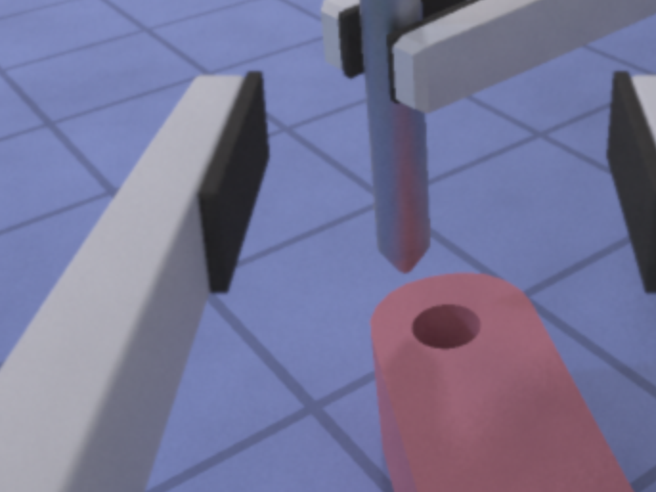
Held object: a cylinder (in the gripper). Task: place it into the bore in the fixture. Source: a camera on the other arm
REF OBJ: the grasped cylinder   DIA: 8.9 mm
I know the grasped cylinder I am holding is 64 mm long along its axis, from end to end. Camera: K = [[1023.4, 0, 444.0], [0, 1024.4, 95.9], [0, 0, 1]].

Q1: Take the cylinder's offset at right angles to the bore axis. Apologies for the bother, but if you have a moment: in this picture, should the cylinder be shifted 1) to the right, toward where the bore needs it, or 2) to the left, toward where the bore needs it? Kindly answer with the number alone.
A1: 1

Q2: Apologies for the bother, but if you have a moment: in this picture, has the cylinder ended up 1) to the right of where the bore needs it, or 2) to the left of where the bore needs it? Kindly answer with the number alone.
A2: 2

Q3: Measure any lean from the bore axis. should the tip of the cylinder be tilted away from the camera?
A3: no

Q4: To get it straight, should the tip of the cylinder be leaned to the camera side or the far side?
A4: Lean it 4° to the camera side.

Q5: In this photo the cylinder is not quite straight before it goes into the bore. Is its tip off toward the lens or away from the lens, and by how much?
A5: Away from the lens, 4°

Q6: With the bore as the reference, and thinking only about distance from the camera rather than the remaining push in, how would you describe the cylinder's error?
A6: Further from the camera than the target

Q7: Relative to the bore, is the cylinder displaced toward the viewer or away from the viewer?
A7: Away from the viewer

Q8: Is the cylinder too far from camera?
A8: Yes
